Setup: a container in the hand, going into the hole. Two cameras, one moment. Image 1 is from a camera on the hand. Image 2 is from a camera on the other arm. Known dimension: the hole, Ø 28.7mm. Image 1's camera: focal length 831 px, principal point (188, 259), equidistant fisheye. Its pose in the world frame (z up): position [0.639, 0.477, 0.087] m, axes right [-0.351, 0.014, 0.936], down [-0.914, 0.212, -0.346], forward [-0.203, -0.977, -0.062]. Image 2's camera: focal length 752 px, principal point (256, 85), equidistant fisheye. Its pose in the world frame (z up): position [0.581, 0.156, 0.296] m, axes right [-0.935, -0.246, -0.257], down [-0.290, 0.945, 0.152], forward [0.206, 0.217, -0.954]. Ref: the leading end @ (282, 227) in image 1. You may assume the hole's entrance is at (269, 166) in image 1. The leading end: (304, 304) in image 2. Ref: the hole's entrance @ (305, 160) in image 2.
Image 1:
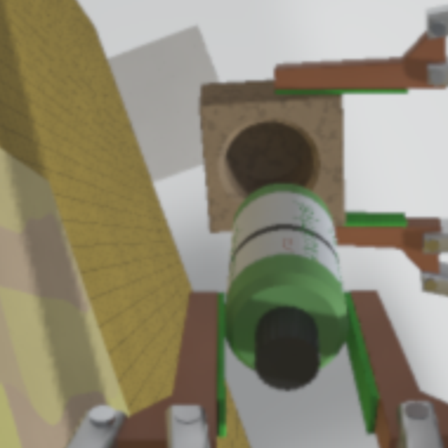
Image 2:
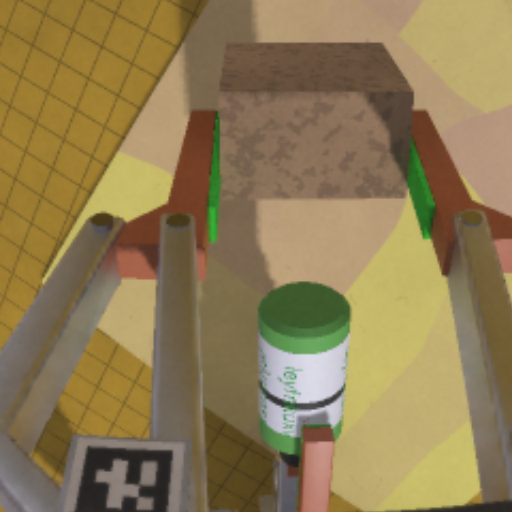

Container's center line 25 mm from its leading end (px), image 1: (284, 270)
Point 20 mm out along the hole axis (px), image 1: (272, 189)
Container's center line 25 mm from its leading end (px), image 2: (302, 368)
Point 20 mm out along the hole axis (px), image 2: (303, 226)
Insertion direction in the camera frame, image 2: [0.00, -0.95, -0.30]
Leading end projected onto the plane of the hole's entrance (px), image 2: (309, 162)
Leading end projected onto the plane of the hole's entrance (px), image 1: (274, 168)
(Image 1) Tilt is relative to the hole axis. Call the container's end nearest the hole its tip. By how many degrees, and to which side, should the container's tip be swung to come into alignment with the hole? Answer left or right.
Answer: 3 degrees, left
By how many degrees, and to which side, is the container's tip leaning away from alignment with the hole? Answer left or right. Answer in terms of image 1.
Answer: 3 degrees, right
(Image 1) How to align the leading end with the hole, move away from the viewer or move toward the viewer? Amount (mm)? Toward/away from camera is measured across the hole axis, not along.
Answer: 1.1 mm toward
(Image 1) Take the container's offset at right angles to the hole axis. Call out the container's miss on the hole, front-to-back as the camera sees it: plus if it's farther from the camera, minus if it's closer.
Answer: +1.1 mm
